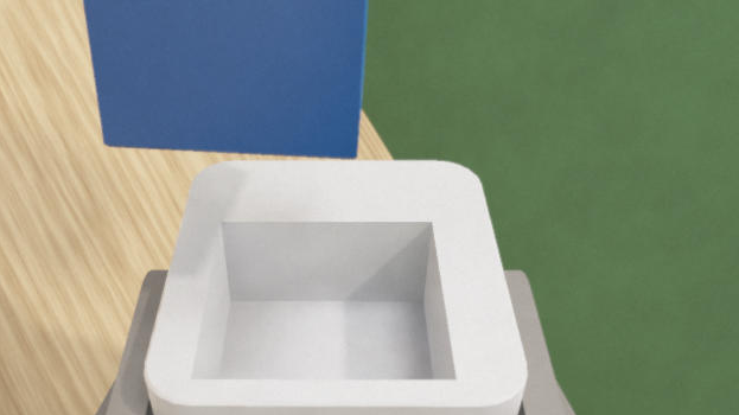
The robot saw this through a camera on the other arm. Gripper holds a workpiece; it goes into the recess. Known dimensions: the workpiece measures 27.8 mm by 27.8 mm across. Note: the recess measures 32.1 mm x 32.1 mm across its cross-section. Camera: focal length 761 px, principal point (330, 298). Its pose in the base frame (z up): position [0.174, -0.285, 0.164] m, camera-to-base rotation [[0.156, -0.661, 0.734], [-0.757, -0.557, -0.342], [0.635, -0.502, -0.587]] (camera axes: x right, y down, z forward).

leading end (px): (249, 110)
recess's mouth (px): (325, 291)
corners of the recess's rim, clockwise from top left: (220, 221), (432, 222), (456, 380), (190, 379)
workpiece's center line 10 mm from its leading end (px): (246, 27)
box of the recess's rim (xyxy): [190, 221, 456, 380]
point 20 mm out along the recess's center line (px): (323, 165)
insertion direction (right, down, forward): [0.00, 0.74, 0.67]

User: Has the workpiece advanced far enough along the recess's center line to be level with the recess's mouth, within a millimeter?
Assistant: no
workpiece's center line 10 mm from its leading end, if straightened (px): (242, 31)
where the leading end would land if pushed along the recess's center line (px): (260, 254)

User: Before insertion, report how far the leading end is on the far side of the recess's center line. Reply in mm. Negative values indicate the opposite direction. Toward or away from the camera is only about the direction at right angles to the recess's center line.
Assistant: 8.8

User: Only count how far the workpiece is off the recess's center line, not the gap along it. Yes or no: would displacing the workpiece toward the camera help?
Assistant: Yes

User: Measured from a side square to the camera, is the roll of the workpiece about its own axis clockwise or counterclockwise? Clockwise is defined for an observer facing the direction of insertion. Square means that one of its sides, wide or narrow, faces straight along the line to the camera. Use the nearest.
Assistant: clockwise

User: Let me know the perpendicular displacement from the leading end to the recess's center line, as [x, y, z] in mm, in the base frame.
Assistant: [-6.6, -8.0, 6.8]

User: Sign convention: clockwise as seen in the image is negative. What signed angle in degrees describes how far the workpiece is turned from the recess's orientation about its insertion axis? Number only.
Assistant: -3

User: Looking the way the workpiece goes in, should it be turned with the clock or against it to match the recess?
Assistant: Against it

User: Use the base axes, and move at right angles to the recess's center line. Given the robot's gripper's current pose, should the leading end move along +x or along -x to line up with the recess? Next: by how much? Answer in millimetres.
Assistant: -x, 6.6 mm

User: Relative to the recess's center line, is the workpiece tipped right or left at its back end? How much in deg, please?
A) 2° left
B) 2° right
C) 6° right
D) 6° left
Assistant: B

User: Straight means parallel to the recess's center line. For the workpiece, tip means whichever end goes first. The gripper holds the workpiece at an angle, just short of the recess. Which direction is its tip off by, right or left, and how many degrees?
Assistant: Left, 2 degrees

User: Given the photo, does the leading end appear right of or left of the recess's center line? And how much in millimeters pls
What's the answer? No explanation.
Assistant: left, 8.7 mm

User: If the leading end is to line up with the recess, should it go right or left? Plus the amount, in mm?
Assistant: right, 8.7 mm

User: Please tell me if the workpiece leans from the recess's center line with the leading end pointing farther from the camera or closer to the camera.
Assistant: closer
